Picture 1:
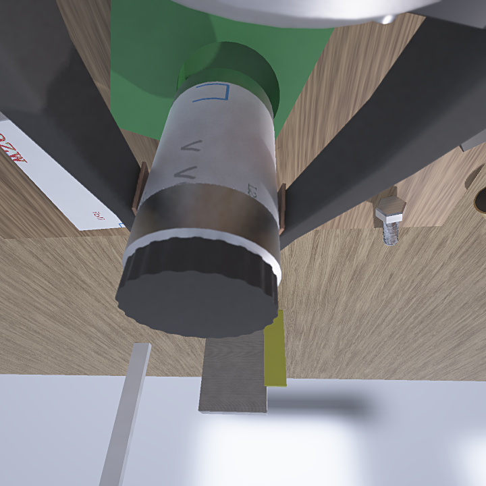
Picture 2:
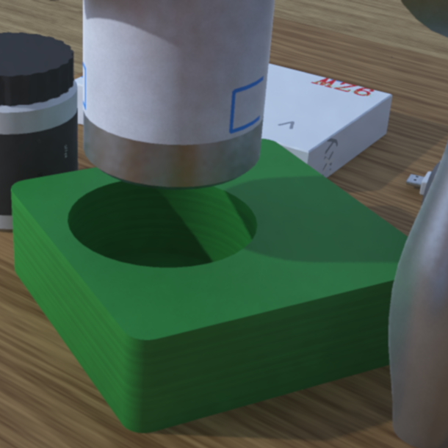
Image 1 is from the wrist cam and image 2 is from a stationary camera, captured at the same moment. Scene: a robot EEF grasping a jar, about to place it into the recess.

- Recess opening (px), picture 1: (228,99)
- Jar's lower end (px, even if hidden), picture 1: (223,119)
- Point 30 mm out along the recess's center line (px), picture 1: (225,126)
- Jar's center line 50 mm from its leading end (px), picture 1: (215,176)
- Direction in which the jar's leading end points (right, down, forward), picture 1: [0.03, -0.81, 0.59]
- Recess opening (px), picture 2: (162,219)
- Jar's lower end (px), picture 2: (171,152)
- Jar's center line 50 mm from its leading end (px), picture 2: (178,6)
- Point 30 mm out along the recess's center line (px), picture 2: (165,140)
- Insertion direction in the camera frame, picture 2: [-0.02, 0.85, 0.52]
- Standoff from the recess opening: 25.4 mm
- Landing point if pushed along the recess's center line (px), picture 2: (168,219)
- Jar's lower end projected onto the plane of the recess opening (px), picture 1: (225,97)
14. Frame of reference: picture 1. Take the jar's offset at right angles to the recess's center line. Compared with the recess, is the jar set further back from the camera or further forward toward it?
Further forward
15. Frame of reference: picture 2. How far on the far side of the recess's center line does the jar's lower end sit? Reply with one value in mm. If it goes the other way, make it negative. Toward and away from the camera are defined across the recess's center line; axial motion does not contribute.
+0.2
